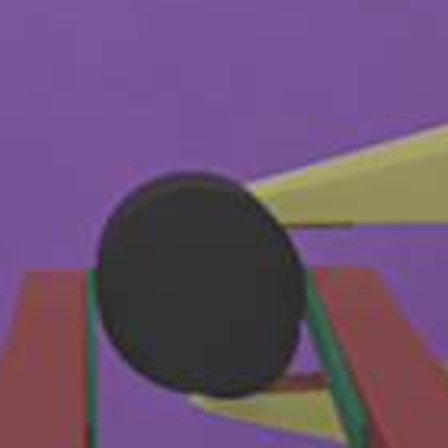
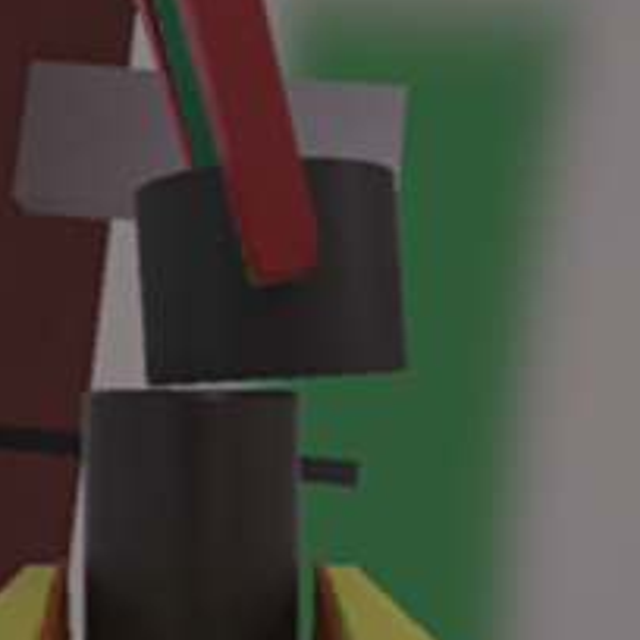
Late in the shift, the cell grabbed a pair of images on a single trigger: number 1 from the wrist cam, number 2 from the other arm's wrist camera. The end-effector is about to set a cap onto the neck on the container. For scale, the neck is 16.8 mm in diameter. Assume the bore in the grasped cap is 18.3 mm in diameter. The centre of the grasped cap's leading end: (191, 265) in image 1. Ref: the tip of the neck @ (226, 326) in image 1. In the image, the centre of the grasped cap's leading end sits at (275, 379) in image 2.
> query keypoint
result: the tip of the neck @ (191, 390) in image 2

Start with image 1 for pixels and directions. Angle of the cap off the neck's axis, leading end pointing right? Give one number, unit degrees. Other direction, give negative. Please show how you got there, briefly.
Leading end at (191, 265)
10 mm back along its center line: (196, 281)
If it were straight, that would be at (198, 275)
The difference has a component of 1.5 px left
At about 9.48 px/mm, that's 1.5 / 9.48 = 0.2 mm
Its back end leans asin(0.2 / 10) = 1° that way, so its leading end points right
=> +1
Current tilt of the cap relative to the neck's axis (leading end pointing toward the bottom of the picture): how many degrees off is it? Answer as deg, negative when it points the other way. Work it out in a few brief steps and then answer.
Leading end at (191, 265)
10 mm back along its center line: (196, 281)
If it were straight, that would be at (198, 275)
The difference has a component of 6.1 px toward the bottom of the picture
At about 9.46 px/mm, that's 6.1 / 9.46 = 0.6 mm
Its back end leans asin(0.6 / 10) = 3° that way, so its leading end points toward the top of the picture
=> -3
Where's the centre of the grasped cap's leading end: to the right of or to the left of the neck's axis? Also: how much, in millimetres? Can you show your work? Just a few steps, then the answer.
Leading end at (191, 265), neck at (226, 326)
Gap along the axis ≈ 0.8 mm
Pushed straight on, it lands at (190, 264)
Its miss has a component of 36.2 px left
Scale that way ≈ 8.91 px/mm
Offset = 36.2 / 8.91 = 4.1 mm
=> Left, 4.1 mm
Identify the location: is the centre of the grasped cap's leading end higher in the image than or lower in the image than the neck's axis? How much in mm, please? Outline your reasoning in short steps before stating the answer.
Leading end at (191, 265), neck at (226, 326)
Gap along the axis ≈ 0.8 mm
Pushed straight on, it lands at (190, 264)
Its miss has a component of 61.9 px toward the top of the picture
Scale that way ≈ 8.89 px/mm
Offset = 61.9 / 8.89 = 7.0 mm
=> Higher, 7.0 mm
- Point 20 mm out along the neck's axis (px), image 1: (247, 356)
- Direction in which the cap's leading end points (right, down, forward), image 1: [0.06, -0.04, 1.00]
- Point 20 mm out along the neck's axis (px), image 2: (191, 134)
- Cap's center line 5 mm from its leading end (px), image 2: (271, 319)
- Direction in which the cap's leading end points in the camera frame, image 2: [0.06, 1.00, -0.02]
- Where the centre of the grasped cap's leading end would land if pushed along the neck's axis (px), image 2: (275, 389)
